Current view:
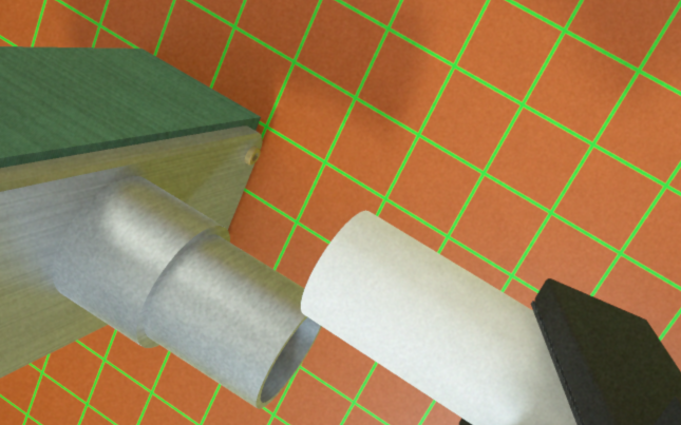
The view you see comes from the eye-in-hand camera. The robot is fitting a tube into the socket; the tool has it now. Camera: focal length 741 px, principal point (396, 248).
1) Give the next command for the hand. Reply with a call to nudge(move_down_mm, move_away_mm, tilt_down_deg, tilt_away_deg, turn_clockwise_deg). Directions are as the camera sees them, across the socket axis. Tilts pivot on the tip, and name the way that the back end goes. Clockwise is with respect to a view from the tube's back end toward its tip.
nudge(17.1, 24.3, -1, 3, 0)
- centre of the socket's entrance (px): (293, 354)
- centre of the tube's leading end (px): (337, 263)
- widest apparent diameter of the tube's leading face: 121 px
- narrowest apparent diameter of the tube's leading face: 32 px
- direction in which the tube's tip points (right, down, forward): [-0.83, -0.51, 0.21]
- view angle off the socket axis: 78°
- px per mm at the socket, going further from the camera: 1.1
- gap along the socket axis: 3.1 mm
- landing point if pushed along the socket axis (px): (320, 252)
